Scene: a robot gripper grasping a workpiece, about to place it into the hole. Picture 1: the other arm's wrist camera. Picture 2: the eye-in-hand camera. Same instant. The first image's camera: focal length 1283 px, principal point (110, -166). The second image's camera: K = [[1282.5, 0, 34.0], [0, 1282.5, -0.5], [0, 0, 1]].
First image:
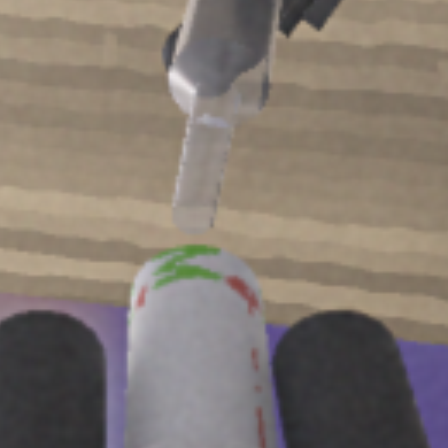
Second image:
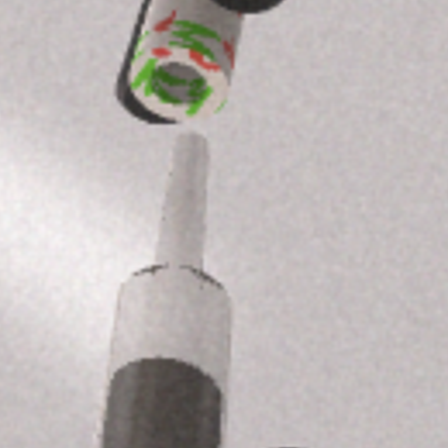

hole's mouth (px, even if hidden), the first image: (196, 300)
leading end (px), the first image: (192, 216)
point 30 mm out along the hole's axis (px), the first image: (191, 128)
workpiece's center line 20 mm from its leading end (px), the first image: (214, 105)
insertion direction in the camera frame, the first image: [-0.04, 0.31, -0.95]
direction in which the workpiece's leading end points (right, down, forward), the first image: [-0.18, 0.34, -0.92]
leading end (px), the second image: (190, 146)
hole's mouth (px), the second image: (178, 84)
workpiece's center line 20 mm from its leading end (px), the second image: (177, 271)
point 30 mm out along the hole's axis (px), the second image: (127, 282)
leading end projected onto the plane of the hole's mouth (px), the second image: (202, 98)
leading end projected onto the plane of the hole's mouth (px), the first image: (194, 269)
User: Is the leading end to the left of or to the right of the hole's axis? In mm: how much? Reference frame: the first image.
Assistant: 0.1 mm left
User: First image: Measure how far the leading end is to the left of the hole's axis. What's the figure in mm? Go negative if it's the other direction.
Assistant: 0.1
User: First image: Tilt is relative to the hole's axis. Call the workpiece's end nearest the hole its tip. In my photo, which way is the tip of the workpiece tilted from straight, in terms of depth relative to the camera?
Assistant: Away from the camera
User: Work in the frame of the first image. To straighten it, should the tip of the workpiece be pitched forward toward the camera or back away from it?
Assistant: The tip should be pitched forward toward the camera.
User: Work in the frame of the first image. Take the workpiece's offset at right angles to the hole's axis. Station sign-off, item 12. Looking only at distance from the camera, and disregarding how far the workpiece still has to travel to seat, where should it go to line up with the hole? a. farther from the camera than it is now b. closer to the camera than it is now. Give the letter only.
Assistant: a
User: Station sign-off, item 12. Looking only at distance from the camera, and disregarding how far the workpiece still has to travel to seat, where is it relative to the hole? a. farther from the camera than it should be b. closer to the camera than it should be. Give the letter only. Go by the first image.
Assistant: b
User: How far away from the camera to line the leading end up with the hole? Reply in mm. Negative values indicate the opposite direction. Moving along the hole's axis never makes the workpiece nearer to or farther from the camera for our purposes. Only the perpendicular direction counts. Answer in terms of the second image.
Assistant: -1.2
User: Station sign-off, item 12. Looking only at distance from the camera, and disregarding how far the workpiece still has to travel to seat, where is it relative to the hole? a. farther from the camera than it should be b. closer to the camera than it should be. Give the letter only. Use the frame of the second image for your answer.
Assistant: a
